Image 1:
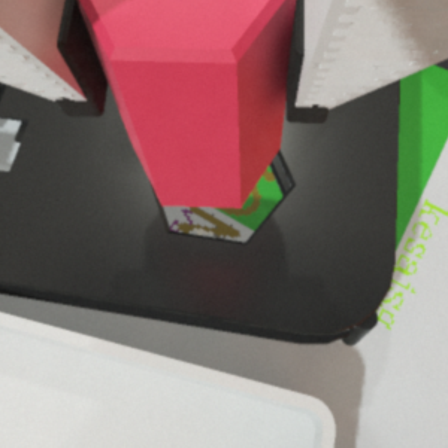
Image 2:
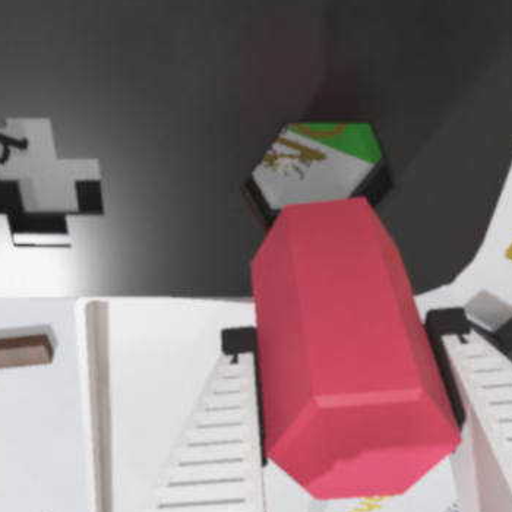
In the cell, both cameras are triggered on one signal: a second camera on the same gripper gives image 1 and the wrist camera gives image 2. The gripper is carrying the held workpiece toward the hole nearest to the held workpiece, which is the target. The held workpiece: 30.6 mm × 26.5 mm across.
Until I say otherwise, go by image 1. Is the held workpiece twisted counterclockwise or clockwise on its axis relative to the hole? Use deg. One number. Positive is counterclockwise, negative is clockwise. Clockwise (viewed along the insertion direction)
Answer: 7
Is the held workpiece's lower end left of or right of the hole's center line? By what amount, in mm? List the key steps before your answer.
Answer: Tip at [206, 147], hole at [219, 173]
Gap along the axis ≈ 20.4 mm
Pushed straight in, it lands at [211, 184]
Its miss has a component of 8.9 px left
Scale that way ≈ 4.21 px/mm
Offset = 8.9 / 4.21 = 2.1 mm
Answer: 2.1 mm left
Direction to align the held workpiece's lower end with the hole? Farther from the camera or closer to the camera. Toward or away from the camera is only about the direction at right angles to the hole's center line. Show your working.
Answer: Image 1: tip at [206, 147], hole at [219, 173]
Image 2: tip at [323, 253], hole at [319, 189]
Let g be the gap along the axis, d the offset away from image 1's camera, and s the offset to the right in image 1
s ≈ -2.1 mm
In image 1 it looks 5.6 mm out along the axis: 0.39 g + 0.92 d + 0.02 s = 5.6
In image 2 it looks 12.9 mm out along the axis: 0.53 g - 0.85 d + 0.02 s = 12.9
Solving: g = 20.4 mm, d = -2.5 mm
Answer: Farther
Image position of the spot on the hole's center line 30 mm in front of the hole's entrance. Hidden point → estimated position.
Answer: [212, 113]
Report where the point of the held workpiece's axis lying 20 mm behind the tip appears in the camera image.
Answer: [199, 99]
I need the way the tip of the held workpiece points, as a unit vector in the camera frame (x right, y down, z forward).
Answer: [0.00, 0.51, 0.86]
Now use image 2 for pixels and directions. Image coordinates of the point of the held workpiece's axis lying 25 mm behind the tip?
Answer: [339, 333]
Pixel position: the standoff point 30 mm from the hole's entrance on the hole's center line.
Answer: [337, 269]
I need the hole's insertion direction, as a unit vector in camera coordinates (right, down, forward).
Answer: [0.00, -0.73, 0.69]
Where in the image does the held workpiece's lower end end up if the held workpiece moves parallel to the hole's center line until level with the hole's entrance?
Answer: [312, 201]
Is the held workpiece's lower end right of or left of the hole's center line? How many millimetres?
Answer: 2.1 mm left
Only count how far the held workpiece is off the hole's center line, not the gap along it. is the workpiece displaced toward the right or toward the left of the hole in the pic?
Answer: toward the left
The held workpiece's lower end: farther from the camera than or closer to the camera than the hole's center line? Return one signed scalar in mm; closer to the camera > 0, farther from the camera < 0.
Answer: -2.5
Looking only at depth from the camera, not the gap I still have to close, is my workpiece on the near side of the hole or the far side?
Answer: It's on the far side.
